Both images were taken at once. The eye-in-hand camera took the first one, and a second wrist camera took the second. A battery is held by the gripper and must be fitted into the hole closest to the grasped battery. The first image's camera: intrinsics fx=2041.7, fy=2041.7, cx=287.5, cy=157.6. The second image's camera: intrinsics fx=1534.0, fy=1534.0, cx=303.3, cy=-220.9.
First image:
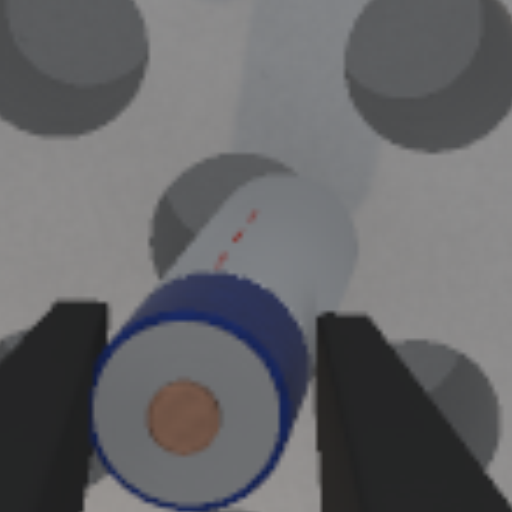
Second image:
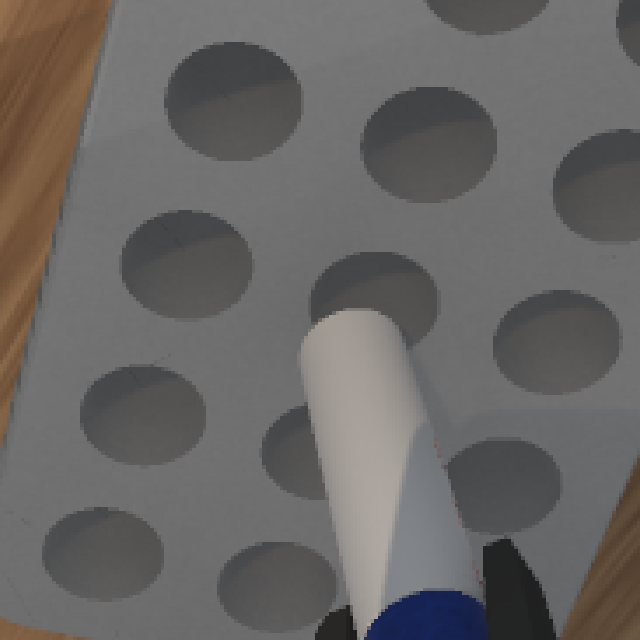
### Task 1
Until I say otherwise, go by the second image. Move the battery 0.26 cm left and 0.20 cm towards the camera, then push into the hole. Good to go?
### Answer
No. That move goes the wrong way. Swing the battery's back end 7.6 deg left and 2.1 deg away from the camera, pivoting on its tip. Shift the battery 0.26 cm right and 0.20 cm towards the camera. Then push it straight in.
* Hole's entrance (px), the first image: (239, 240)
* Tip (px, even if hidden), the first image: (284, 245)
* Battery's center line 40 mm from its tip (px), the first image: (198, 393)
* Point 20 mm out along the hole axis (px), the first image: (239, 309)
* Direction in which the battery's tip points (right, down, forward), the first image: [0.11, -0.15, 0.98]
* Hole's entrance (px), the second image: (374, 305)
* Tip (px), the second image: (351, 351)
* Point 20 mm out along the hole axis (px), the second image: (387, 458)
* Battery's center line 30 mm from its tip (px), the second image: (416, 598)
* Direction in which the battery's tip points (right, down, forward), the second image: [-0.14, -0.30, 0.94]
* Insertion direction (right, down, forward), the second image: [-0.02, -0.35, 0.94]
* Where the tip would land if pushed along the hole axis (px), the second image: (349, 323)
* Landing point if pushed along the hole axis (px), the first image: (283, 232)
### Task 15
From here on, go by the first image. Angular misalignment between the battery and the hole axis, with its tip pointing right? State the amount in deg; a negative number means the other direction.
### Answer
7.7
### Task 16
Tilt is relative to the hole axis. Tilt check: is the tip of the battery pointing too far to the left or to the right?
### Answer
right
